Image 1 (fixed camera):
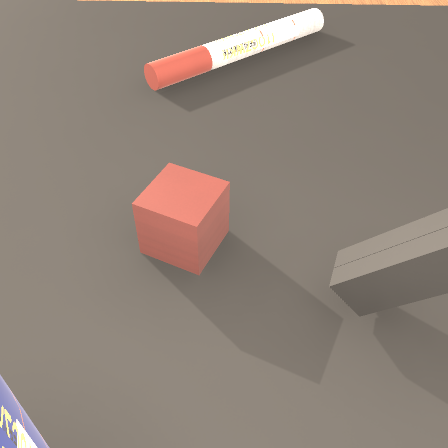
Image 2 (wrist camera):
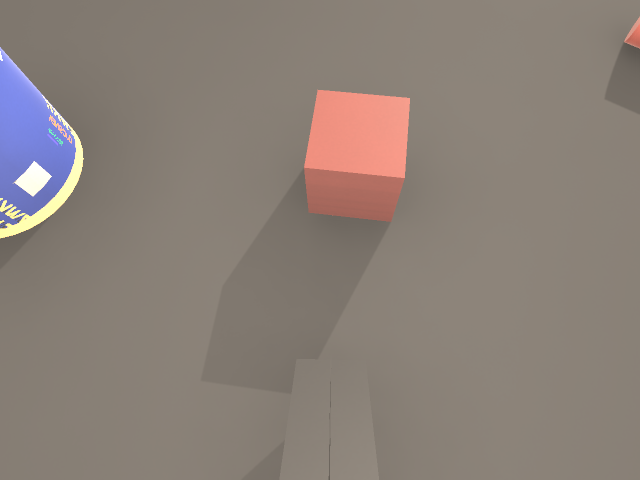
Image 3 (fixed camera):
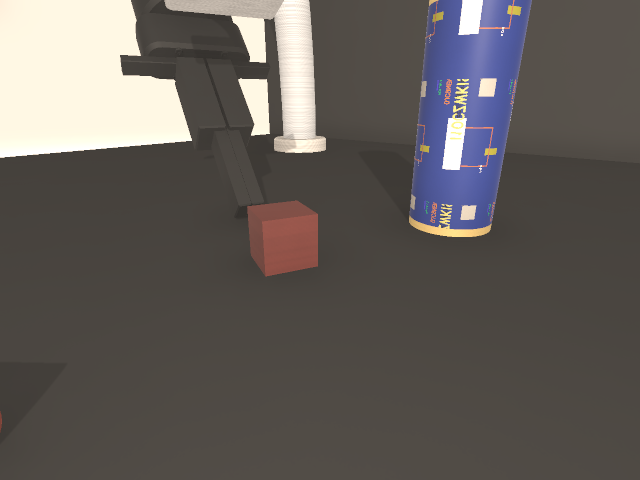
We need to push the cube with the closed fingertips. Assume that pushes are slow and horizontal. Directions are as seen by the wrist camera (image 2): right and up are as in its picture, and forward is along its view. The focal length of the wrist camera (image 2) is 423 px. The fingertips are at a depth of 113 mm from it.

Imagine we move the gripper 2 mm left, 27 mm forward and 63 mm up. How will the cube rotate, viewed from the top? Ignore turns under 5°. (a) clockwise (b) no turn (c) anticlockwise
a
